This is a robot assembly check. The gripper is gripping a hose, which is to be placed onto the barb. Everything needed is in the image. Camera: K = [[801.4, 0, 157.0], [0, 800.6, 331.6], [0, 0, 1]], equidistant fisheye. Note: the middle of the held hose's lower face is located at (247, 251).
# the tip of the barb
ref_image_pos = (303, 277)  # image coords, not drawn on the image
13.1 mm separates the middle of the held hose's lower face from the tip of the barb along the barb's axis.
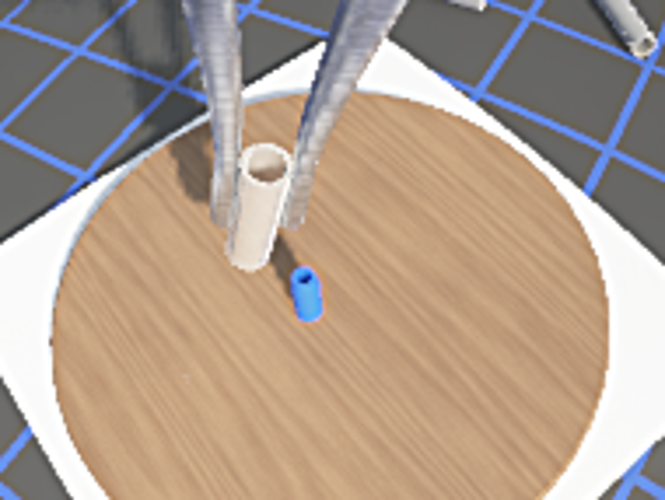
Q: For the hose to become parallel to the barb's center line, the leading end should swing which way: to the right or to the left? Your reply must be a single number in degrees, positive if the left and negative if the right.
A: -13
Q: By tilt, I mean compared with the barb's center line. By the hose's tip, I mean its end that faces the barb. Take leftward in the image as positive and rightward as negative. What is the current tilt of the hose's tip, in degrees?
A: 13°
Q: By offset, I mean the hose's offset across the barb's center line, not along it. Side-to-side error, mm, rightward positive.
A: -10.2 mm
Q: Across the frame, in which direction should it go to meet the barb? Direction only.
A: right
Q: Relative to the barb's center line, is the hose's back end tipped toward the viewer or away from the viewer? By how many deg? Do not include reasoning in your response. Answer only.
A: toward, 10°
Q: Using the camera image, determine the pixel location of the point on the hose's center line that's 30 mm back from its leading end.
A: (265, 169)
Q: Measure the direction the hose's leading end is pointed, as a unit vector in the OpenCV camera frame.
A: [0.00, 0.36, 0.93]
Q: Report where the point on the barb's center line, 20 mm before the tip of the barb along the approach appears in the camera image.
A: (294, 221)
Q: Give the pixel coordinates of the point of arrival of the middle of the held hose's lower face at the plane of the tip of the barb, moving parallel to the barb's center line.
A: (256, 285)
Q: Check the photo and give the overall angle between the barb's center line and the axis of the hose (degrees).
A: 16°
